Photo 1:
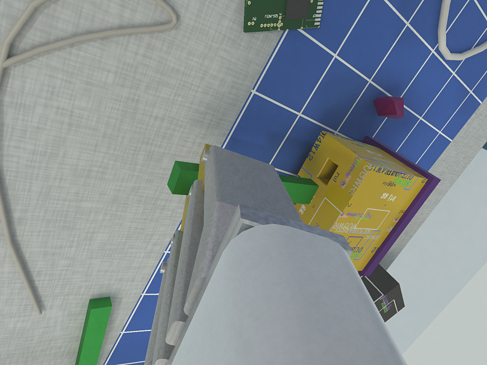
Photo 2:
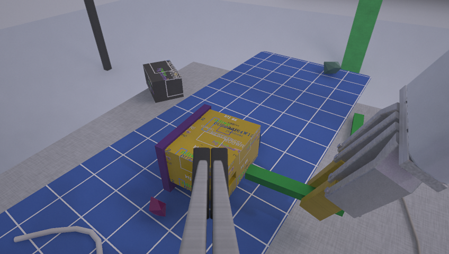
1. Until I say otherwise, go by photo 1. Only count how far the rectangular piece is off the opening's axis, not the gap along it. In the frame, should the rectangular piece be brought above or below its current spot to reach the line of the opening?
Above
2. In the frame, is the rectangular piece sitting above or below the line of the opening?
Below
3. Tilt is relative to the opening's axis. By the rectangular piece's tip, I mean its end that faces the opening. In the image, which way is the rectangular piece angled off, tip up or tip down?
Tip up
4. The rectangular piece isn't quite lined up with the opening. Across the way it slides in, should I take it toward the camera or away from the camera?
toward
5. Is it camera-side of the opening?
No.
